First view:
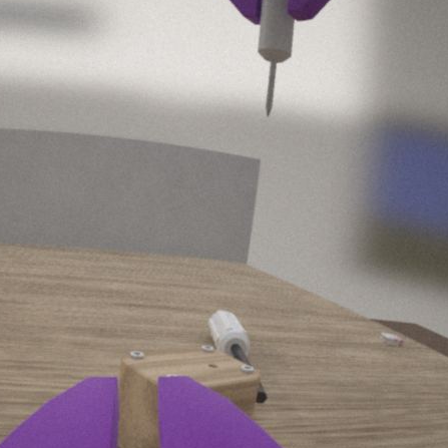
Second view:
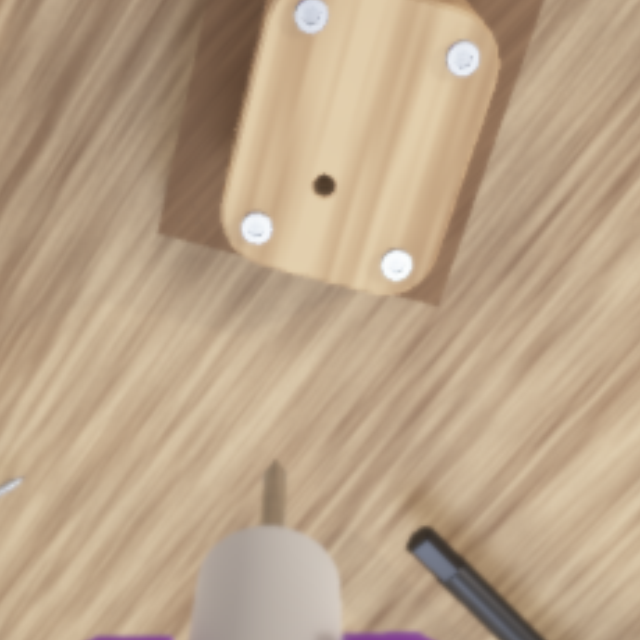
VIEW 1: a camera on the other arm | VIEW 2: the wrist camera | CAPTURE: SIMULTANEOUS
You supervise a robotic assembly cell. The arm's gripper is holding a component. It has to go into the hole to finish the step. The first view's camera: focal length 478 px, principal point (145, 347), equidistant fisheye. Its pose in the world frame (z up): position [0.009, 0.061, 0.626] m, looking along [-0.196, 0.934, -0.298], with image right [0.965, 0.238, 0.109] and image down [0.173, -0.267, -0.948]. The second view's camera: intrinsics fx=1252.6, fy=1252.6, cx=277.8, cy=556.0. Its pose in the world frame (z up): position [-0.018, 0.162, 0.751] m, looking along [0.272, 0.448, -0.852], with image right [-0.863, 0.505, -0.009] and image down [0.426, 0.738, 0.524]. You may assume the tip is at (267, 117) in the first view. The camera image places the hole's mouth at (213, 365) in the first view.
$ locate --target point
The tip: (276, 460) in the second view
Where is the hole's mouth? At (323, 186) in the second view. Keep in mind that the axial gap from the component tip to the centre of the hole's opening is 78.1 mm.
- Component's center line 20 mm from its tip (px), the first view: (274, 54)
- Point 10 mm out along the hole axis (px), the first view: (218, 335)
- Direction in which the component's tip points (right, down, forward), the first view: [-0.11, 0.94, 0.32]
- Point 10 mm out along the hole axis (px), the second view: (325, 207)
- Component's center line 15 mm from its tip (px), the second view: (270, 549)
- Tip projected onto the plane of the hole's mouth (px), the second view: (282, 201)
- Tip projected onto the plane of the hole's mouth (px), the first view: (231, 370)

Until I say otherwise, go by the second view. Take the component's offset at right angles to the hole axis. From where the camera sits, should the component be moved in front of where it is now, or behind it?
in front

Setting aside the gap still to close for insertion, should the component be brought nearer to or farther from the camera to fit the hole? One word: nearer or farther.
nearer

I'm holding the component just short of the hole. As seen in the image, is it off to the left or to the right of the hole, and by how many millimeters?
To the left, 5.8 mm

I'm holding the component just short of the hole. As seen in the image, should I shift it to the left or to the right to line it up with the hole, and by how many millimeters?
To the right, 5.8 mm

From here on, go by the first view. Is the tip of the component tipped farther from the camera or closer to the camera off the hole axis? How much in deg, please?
1.1 deg farther
